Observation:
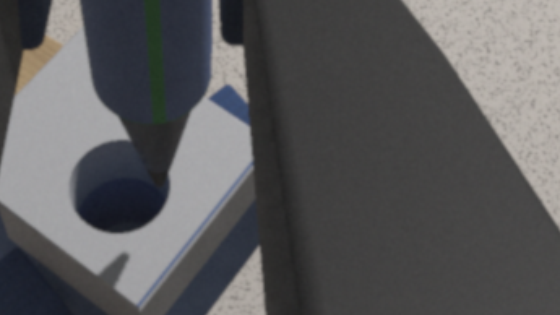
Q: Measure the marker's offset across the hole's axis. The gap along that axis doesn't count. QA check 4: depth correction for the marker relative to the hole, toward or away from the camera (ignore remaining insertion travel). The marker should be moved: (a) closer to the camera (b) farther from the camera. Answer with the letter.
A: b
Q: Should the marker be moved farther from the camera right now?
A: Yes
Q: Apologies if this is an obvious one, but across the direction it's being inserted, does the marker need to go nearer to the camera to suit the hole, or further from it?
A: further
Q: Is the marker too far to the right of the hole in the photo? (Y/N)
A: Y
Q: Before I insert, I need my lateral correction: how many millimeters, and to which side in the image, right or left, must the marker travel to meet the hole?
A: 7.4 mm, left
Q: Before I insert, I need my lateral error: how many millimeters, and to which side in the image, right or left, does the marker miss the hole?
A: 7.4 mm, right
